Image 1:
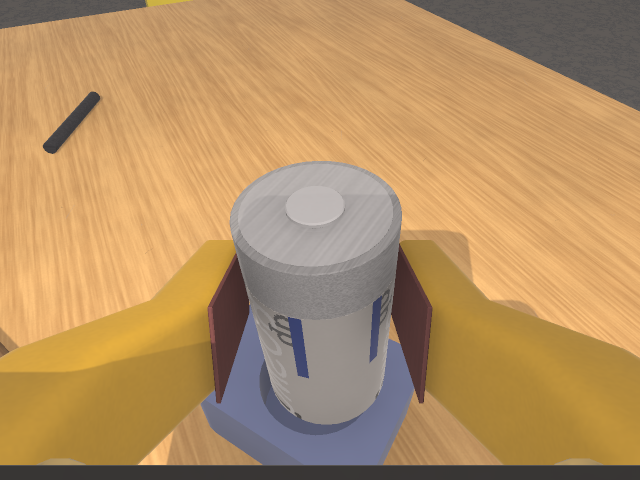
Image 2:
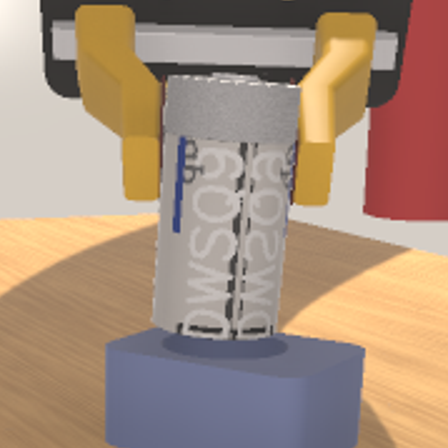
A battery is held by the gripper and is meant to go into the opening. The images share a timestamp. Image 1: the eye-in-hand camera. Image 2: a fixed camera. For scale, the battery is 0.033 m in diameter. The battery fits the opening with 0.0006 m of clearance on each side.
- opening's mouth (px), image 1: [316, 376]
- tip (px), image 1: [327, 368]
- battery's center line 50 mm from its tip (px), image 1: [318, 248]
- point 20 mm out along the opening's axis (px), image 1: [316, 340]
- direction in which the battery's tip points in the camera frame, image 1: [0.05, 0.71, 0.70]
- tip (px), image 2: [214, 326]
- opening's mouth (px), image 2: [224, 344]
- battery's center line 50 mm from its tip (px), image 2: [230, 127]
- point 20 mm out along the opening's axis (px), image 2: [227, 268]
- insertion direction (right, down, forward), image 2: [-0.03, 0.93, 0.38]
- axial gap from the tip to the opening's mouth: 4.8 mm
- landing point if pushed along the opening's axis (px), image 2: [213, 344]
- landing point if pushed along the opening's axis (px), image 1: [326, 376]

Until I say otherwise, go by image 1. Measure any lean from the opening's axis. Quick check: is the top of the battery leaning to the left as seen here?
Yes.

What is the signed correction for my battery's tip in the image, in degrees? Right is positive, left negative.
-3°

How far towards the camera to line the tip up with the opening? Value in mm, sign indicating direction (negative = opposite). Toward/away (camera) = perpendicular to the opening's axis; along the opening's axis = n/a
0.2

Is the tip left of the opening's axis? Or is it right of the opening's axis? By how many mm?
right, 3.0 mm

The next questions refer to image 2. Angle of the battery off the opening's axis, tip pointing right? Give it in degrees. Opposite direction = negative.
-3
